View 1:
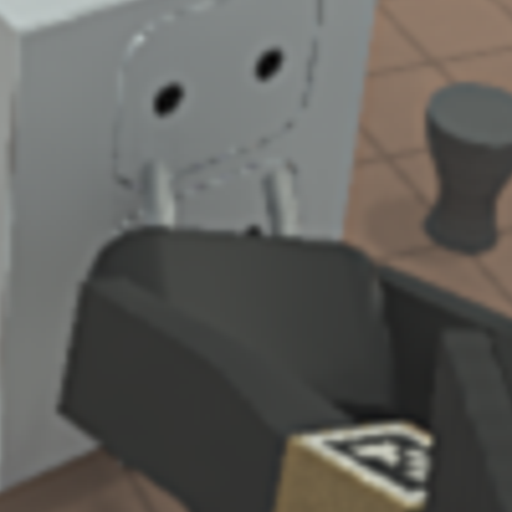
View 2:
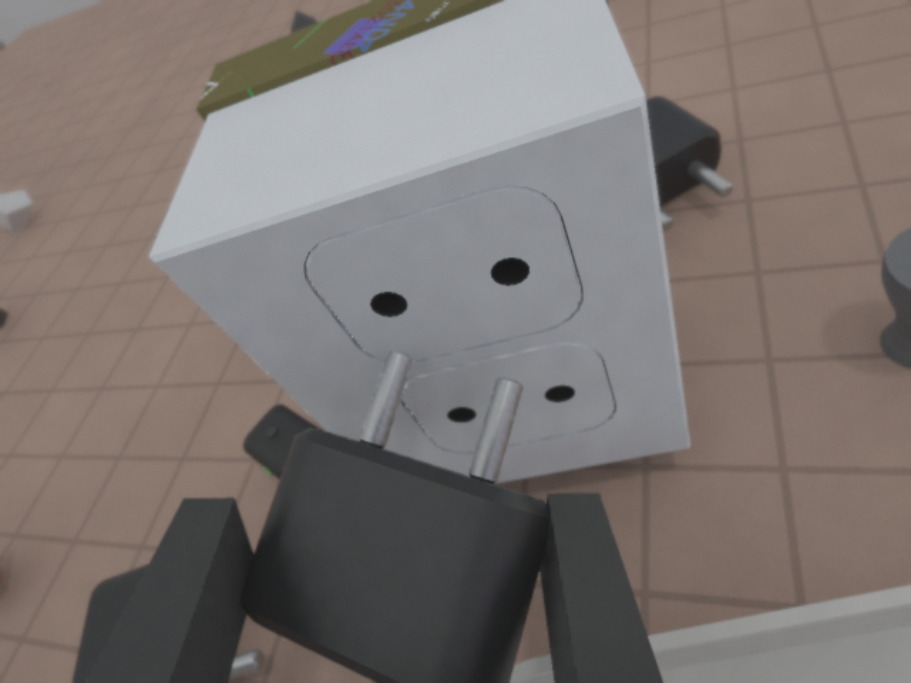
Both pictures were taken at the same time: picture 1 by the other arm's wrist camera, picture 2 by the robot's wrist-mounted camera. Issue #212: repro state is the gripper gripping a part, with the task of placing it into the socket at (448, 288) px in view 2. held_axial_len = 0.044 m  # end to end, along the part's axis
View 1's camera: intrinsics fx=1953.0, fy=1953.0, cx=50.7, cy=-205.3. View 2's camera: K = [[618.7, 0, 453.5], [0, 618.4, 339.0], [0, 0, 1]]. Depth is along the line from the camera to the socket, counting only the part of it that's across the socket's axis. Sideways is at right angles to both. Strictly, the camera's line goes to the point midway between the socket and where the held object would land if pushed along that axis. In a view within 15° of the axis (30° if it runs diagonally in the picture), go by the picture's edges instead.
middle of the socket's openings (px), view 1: (219, 81)
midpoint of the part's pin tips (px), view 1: (215, 171)
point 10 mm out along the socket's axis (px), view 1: (262, 116)
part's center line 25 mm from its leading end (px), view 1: (238, 322)
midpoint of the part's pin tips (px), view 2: (454, 366)
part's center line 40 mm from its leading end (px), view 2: (373, 626)
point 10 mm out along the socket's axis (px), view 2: (449, 341)
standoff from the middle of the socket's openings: 0.0051 m
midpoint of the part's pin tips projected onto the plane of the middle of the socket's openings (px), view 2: (453, 341)
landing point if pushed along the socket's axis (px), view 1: (194, 153)
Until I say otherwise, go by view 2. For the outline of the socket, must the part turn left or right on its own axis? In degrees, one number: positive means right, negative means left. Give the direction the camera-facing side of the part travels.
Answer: -5
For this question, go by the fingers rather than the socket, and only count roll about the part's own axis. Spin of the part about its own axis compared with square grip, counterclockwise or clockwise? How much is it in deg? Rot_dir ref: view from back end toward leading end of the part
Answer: counterclockwise, 19°
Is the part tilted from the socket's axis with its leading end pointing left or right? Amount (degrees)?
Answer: right, 19°
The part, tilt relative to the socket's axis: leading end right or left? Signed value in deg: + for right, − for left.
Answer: 19
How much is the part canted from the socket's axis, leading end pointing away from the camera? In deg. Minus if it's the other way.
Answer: -28
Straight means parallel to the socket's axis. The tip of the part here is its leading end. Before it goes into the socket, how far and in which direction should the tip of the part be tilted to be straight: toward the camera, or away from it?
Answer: 28° away from the camera
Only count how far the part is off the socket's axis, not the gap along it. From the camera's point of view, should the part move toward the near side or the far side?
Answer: Toward the near side.
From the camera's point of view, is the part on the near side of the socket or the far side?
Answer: The far side.
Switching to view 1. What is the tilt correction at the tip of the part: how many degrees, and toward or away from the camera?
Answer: 5° toward the camera
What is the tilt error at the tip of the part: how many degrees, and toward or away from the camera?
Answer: 5° away from the camera
